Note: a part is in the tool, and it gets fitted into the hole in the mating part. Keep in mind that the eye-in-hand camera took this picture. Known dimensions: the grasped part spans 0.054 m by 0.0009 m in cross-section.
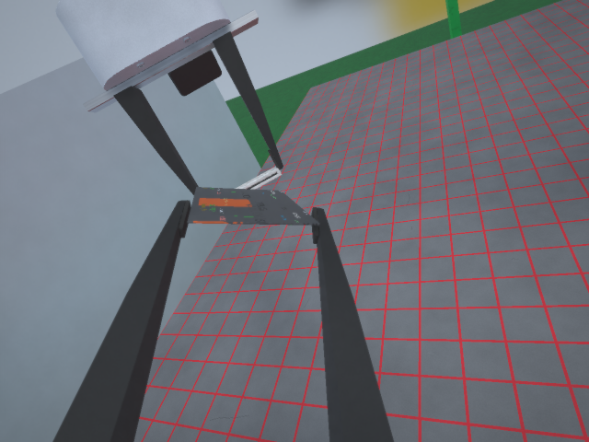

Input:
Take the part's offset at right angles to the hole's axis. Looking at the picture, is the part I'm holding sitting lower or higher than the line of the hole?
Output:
higher

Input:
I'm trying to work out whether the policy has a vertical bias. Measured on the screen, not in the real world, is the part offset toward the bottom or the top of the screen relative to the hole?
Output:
Top

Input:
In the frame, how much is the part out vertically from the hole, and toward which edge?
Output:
2.9 mm, toward the top edge

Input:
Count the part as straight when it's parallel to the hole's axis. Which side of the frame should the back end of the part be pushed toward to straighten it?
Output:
Left

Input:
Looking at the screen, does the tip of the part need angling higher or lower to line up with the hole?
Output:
Lower

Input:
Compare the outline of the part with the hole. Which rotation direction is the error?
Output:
Clockwise

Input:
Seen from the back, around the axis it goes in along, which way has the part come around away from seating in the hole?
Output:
Clockwise

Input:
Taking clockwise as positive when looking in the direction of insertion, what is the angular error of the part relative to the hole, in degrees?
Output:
32°
